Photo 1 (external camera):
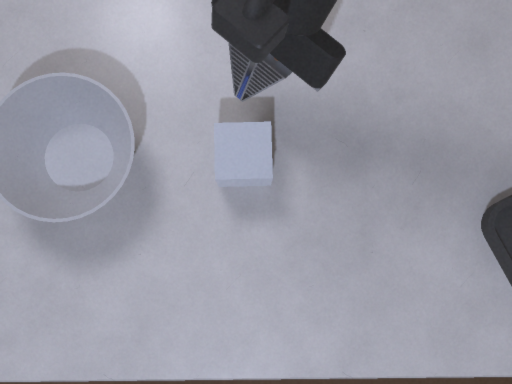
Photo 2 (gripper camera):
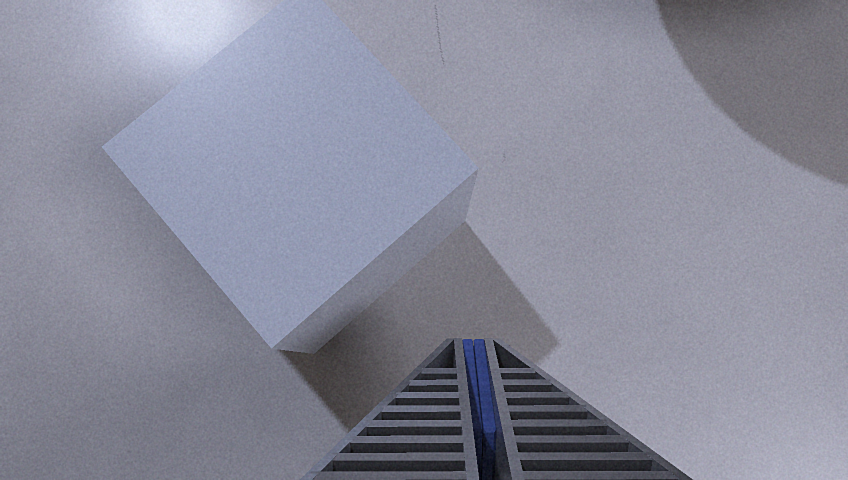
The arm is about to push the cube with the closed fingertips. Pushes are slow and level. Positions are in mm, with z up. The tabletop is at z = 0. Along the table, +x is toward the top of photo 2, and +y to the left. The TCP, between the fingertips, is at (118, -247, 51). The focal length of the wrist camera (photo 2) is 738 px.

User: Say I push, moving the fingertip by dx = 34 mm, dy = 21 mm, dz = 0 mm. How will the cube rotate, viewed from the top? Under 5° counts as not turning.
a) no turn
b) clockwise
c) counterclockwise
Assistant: c

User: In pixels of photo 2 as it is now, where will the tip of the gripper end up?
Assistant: (382, 217)

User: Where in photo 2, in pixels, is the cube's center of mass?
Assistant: (310, 189)

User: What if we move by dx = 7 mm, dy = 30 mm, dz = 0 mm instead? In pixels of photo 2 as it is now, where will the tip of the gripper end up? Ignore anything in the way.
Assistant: (338, 335)

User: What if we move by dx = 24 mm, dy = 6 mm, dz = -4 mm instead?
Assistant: (446, 261)

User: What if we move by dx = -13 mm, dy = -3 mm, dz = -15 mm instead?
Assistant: (481, 422)

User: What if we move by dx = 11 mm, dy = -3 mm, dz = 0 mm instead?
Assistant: (483, 314)

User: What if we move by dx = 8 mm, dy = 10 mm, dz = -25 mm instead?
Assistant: (428, 333)

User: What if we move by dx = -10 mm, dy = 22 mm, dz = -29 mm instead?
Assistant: (381, 403)
